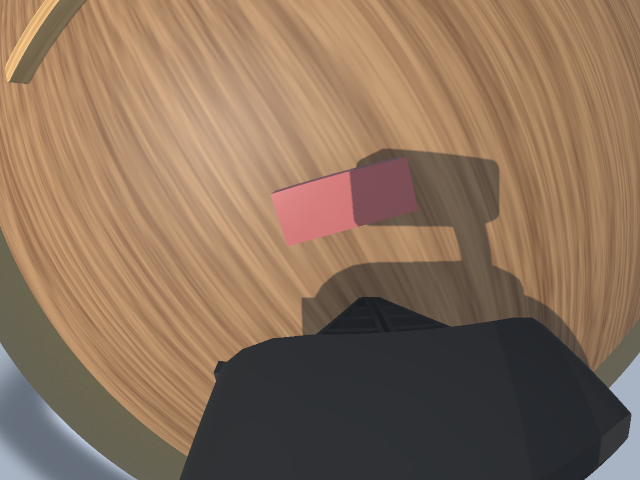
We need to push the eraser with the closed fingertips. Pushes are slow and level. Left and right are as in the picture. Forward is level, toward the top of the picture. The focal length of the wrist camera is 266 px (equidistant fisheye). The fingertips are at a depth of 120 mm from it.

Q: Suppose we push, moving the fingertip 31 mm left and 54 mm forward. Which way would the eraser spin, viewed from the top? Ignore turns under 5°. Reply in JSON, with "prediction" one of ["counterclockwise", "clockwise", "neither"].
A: {"prediction": "clockwise"}
